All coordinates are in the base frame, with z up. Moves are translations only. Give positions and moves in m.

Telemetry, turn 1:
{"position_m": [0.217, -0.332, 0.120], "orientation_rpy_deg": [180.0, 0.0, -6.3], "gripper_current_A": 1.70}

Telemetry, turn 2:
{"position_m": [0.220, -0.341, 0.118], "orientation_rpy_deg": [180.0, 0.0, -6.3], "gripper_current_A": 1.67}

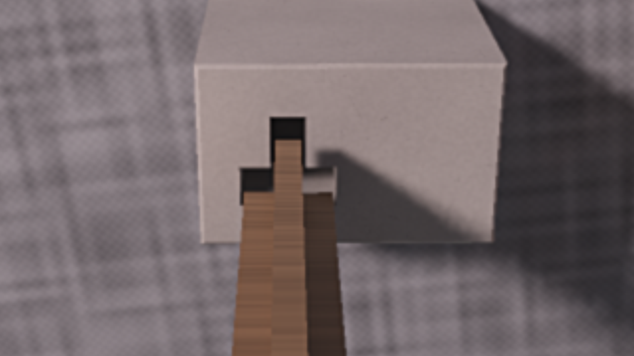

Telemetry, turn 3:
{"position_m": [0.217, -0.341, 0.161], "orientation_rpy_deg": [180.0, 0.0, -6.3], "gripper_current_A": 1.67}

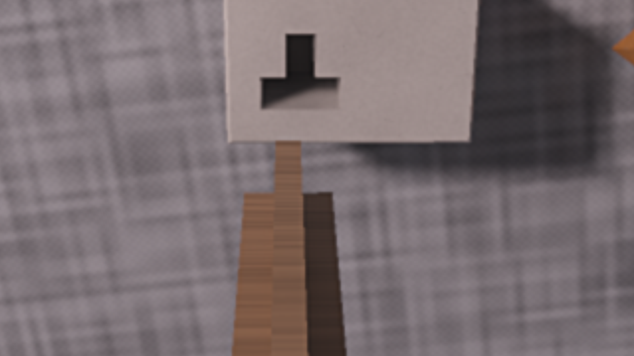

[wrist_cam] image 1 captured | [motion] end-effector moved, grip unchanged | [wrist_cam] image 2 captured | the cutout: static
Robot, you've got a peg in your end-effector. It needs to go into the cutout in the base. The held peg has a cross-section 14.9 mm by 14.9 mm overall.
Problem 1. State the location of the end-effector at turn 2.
[0.220, -0.341, 0.118]
